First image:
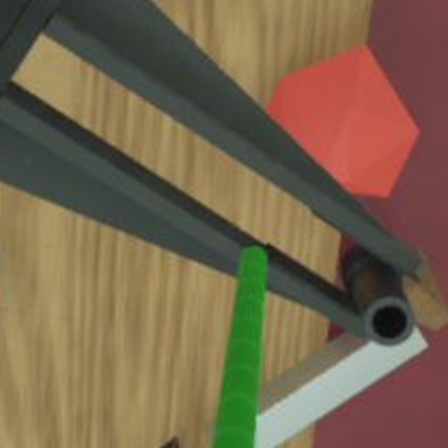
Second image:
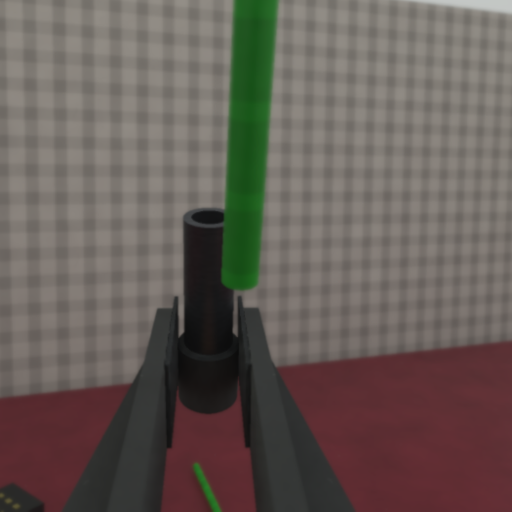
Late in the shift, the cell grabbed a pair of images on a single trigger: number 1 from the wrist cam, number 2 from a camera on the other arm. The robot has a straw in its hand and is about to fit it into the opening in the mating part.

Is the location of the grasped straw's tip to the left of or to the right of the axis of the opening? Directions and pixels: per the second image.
Right
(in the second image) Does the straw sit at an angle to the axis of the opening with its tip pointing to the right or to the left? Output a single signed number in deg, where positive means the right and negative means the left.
-1.1
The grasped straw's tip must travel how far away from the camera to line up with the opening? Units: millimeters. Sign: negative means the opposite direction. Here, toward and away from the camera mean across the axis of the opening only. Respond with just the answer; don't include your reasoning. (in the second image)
33
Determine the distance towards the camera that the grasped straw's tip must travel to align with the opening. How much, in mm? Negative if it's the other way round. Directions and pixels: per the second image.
-33
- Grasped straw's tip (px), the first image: (253,259)
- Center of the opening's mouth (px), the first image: (389,322)
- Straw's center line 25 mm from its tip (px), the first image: (250,289)
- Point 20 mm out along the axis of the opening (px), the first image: (401,351)
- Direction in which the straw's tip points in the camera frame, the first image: [0.06, -0.25, 0.97]
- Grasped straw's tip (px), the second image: (239,280)
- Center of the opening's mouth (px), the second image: (209,217)
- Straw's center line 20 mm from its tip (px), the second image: (246,158)
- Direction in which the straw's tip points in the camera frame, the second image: [-0.03, 0.91, 0.41]
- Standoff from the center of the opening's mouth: 3 mm
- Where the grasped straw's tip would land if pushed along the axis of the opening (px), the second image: (239,295)
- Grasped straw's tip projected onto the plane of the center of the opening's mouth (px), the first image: (253,256)
